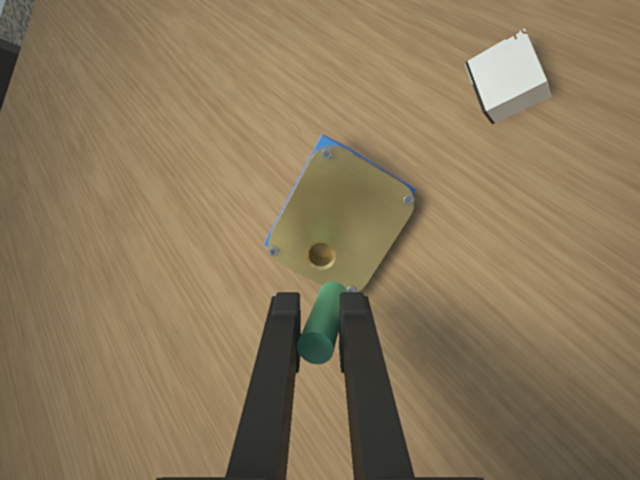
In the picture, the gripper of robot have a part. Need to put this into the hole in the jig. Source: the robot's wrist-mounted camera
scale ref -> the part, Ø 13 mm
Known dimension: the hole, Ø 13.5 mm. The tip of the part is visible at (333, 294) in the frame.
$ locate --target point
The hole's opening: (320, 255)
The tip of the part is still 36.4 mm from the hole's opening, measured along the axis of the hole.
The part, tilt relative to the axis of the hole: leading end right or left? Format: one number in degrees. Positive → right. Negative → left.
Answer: +11
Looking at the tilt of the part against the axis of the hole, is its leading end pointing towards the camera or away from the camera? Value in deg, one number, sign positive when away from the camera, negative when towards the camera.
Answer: 0
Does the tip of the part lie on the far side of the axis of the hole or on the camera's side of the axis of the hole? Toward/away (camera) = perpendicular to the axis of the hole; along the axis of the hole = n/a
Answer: Far side
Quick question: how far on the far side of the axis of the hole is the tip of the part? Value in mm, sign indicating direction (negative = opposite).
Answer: +5
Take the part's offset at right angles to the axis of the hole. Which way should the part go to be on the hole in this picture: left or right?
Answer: left
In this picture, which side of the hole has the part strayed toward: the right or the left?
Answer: It has strayed toward the right.
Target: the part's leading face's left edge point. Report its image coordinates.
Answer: (319, 294)
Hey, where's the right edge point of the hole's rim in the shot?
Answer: (333, 255)
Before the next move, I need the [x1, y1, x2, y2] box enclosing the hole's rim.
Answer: [308, 243, 333, 267]
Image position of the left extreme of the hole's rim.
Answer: (308, 256)
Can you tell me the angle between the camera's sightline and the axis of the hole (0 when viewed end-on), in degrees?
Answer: 20 degrees
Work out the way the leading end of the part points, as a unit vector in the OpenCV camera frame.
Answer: [0.18, -0.31, 0.93]
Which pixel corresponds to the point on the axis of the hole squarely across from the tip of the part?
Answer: (321, 284)
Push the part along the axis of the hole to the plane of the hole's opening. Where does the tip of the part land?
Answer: (331, 264)
